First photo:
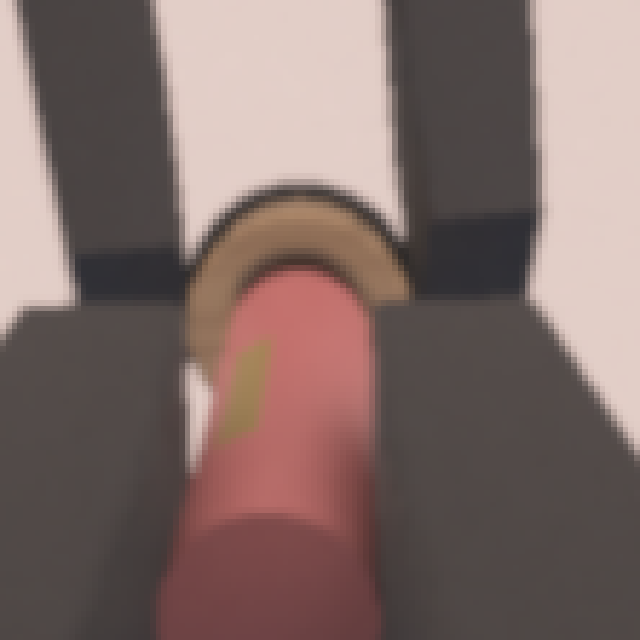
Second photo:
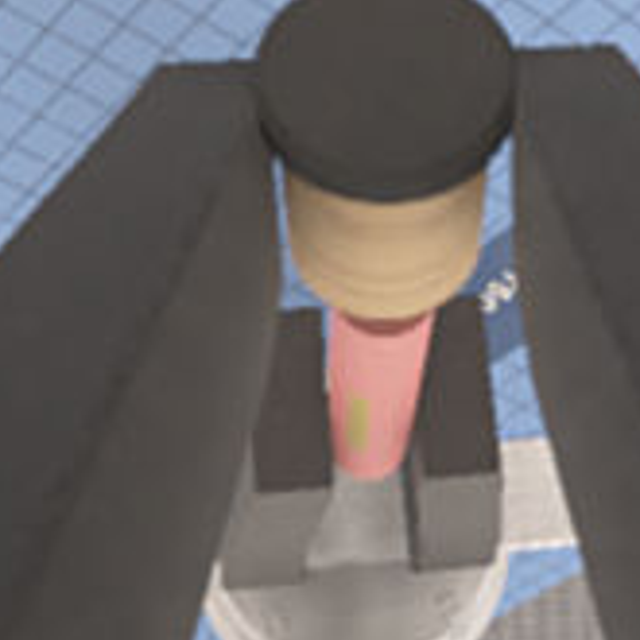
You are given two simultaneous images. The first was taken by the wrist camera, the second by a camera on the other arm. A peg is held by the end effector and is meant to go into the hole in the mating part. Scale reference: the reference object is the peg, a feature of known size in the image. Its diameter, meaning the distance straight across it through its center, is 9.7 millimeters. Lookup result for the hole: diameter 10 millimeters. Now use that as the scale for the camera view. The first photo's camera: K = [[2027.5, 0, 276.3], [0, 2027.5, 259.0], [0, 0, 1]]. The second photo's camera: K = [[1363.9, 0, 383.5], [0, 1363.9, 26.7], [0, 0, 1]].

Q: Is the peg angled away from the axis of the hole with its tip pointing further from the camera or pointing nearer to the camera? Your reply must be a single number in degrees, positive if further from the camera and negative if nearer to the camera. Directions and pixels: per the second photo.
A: -7

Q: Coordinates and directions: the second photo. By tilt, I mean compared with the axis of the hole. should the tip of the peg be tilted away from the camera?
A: yes

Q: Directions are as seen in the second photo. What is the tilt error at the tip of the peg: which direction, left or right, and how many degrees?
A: Right, 2°

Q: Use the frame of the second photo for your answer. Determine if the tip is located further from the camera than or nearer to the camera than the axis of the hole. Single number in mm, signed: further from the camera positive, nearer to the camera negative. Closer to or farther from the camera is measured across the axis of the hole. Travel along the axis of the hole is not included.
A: 0

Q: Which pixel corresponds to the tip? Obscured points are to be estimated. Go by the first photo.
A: (299, 340)

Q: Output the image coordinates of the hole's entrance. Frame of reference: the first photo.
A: (299, 325)

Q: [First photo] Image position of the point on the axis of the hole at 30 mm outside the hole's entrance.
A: (298, 379)

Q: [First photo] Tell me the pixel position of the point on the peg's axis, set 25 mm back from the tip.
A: (288, 442)

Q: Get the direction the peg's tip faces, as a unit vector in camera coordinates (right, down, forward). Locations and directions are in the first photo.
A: [0.04, -0.19, 0.98]

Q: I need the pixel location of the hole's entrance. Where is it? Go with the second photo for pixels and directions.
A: (384, 232)

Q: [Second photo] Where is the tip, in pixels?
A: (384, 287)

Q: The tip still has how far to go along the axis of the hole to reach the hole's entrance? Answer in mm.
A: 10 mm

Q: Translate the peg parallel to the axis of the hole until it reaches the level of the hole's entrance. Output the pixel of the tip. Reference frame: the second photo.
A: (384, 233)

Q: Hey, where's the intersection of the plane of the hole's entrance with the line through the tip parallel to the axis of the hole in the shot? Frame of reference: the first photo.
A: (299, 325)

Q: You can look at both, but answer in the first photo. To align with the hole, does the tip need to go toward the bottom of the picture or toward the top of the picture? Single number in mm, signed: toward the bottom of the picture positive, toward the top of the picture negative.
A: 0
